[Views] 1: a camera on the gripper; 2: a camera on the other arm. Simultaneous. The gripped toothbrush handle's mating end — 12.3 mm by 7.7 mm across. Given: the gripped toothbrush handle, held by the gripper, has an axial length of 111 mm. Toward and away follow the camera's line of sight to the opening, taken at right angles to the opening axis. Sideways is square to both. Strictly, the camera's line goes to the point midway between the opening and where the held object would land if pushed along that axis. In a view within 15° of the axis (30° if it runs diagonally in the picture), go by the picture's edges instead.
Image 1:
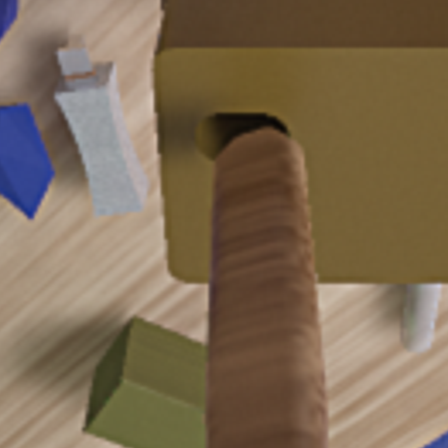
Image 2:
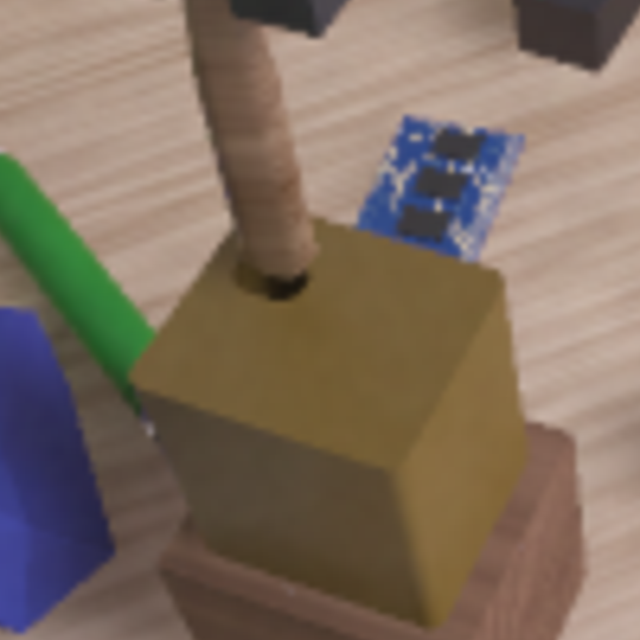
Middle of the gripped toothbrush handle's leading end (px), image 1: [257, 145]
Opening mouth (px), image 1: [242, 138]
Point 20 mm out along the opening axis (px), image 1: [235, 239]
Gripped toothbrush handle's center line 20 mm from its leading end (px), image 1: [260, 249]
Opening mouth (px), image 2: [271, 276]
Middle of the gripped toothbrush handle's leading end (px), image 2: [282, 265]
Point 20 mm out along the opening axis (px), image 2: [246, 196]
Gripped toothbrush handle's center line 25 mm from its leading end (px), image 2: [257, 164]
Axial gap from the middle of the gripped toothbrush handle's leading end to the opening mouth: 3 mm
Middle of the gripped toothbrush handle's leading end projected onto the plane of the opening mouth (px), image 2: [285, 276]
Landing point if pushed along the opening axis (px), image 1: [258, 132]
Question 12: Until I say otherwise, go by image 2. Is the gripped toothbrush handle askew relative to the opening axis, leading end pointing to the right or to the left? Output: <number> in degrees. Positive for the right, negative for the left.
-2
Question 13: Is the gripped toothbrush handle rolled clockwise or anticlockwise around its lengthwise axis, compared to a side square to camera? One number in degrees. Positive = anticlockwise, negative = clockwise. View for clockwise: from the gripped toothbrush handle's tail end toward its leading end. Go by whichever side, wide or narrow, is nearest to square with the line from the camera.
-20
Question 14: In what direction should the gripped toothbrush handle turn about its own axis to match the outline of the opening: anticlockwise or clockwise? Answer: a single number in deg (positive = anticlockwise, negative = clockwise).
-19
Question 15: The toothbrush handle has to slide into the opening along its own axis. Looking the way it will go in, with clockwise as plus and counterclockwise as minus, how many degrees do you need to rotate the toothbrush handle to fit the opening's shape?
+19°
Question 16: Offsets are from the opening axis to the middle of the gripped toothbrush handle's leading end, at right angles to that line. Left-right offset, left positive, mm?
-2 mm
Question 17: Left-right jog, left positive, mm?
2 mm
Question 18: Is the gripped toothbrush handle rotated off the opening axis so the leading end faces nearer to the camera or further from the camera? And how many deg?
Further, 2°
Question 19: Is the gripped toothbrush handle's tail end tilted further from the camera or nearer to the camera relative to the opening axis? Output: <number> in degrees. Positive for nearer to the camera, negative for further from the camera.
2
